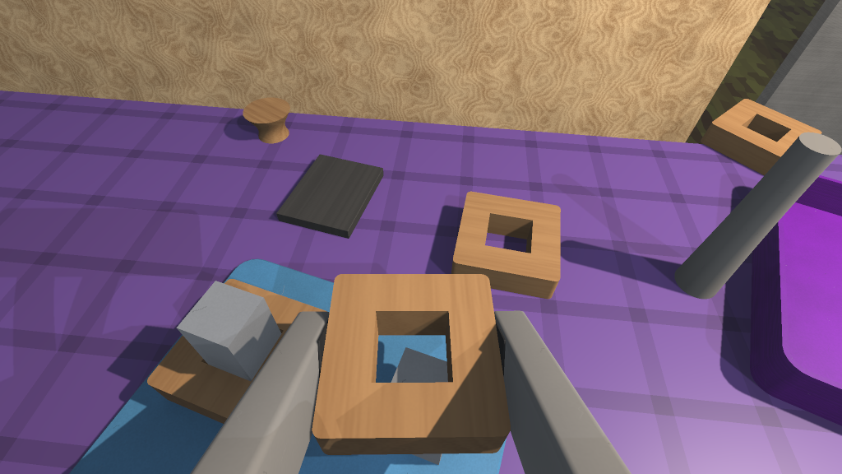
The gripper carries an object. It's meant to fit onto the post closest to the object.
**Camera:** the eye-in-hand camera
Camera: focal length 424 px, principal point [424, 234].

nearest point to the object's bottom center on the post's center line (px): [424, 384]
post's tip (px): [424, 386]

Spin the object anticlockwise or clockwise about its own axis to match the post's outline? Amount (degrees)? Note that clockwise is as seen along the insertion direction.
21° clockwise

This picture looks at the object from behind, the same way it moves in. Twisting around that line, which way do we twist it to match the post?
Clockwise.
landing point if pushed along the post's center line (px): [411, 369]
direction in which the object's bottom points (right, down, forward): [-0.03, 0.66, 0.75]
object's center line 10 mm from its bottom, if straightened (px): [412, 354]

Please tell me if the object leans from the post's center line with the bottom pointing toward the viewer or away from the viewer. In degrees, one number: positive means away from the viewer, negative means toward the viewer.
-1

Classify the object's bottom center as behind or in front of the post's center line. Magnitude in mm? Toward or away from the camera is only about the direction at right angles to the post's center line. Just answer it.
5.8 mm behind

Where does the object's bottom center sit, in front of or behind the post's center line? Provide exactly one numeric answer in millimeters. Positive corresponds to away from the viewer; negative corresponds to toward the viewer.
+5.8
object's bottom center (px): [411, 367]
